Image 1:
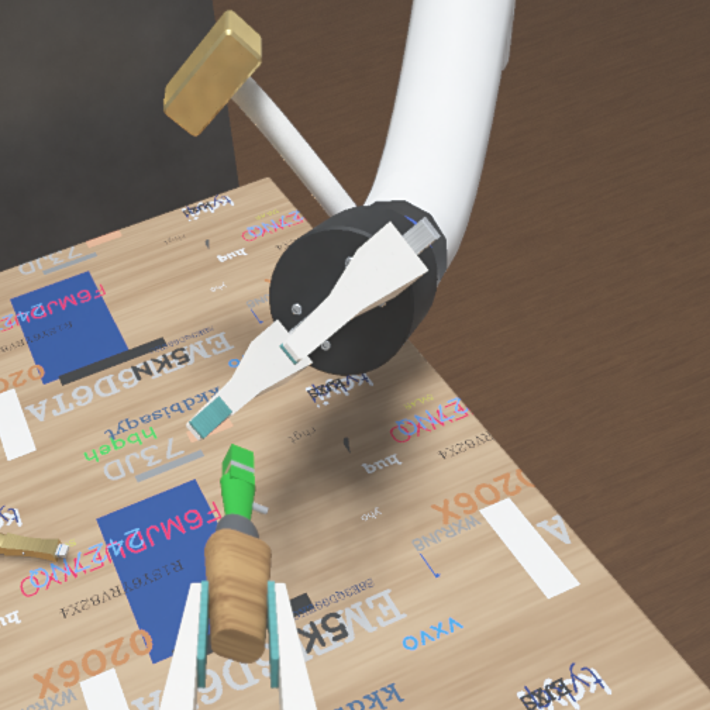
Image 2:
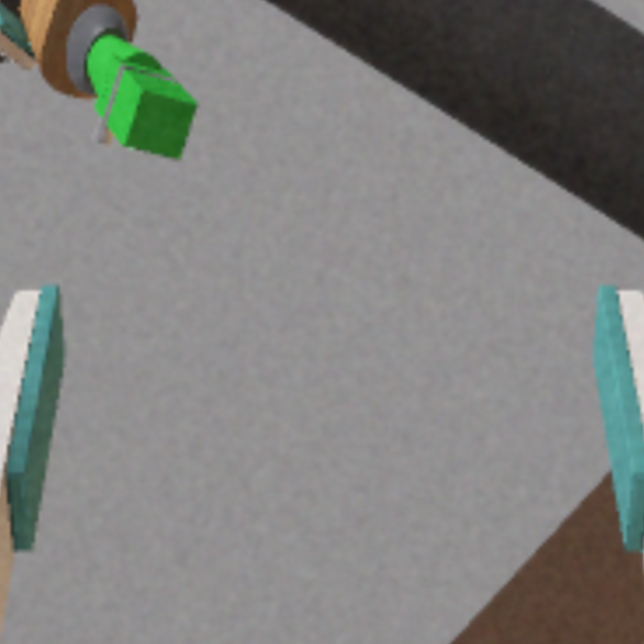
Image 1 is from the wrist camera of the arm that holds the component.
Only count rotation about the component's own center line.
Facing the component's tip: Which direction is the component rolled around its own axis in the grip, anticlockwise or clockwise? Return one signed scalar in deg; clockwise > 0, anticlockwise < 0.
-24
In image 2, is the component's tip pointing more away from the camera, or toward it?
Toward
